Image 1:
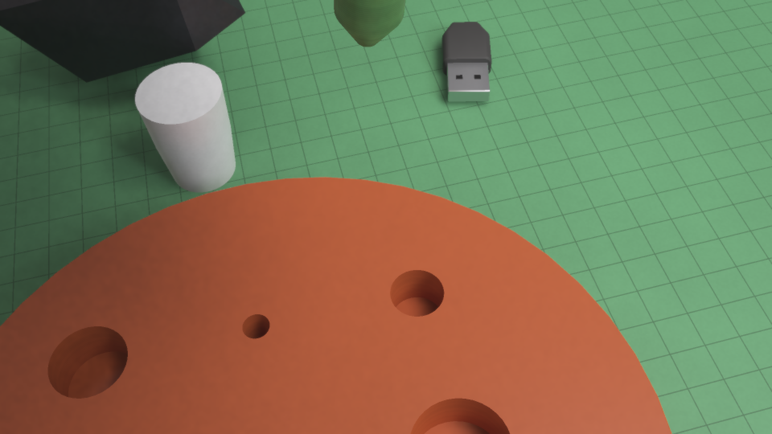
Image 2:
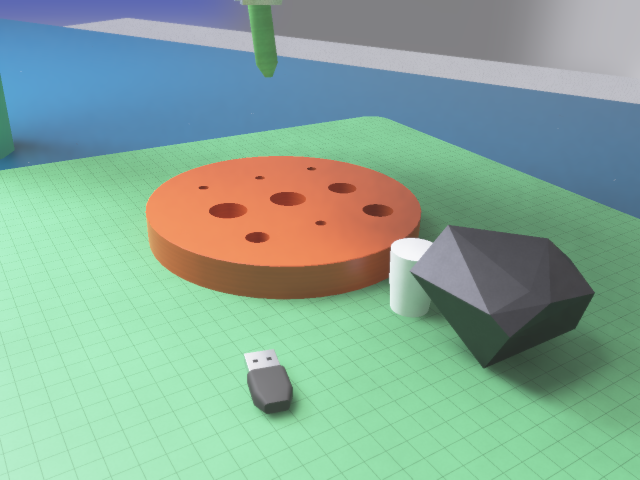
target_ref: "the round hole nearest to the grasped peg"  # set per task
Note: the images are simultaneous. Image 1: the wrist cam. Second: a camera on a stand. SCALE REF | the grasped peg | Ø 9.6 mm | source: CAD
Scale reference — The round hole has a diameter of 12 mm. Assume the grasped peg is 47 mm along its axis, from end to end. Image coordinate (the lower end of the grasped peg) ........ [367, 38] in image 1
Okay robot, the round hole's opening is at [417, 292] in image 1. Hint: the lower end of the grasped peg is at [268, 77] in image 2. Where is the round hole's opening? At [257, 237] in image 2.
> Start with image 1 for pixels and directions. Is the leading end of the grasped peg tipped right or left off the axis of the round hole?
left
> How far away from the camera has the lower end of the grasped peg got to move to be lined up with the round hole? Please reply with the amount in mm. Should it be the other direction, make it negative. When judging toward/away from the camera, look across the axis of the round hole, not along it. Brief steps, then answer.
Image 1: leading end at [367, 38], round hole at [417, 292]
Image 2: leading end at [268, 77], round hole at [257, 237]
Let g be the gap along the axis, d the offset away from image 1's camera, and s the offset to the right in image 1
s ≈ -7.0 mm
In image 1 it looks 36.0 mm out along the axis: 0.51 g + 0.86 d + 0.03 s = 36.0
In image 2 it looks 70.3 mm out along the axis: 0.89 g - 0.43 d - 0.11 s = 70.3
Solving: g = 76.5 mm, d = -3.3 mm
Answer: 3.3
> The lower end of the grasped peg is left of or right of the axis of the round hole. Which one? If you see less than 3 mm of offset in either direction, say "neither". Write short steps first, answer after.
Leading end at [367, 38], round hole at [417, 292]
Gap along the axis ≈ 76.2 mm
Pushed straight in, it lands at [385, 306]
Its miss has a component of 32.0 px left
Scale that way ≈ 4.54 px/mm
Offset = 32.0 / 4.54 = 7.0 mm
Answer: left
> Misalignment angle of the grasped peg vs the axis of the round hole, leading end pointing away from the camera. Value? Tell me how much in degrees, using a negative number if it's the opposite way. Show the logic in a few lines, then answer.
If it were straight, the grasped peg would be seen about 49° from end-on
It's seen about 42° from end-on
Its back end leans 49 - 42 = 7° towards the camera, so its leading end points away from the camera
Answer: 7
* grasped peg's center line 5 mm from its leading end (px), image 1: [368, 13]
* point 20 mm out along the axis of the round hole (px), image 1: [416, 241]
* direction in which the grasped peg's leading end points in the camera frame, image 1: [-0.07, 0.49, 0.87]
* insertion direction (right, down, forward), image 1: [0.03, 0.59, 0.80]
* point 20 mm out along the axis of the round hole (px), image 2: [256, 199]
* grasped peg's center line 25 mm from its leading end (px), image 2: [260, 16]
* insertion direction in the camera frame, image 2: [-0.03, 0.89, 0.45]
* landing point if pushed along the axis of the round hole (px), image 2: [269, 232]
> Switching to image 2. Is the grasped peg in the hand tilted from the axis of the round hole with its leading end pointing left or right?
right
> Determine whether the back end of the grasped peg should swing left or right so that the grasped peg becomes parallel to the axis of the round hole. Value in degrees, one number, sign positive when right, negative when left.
7
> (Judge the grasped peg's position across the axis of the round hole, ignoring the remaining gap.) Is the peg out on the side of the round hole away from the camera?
Yes
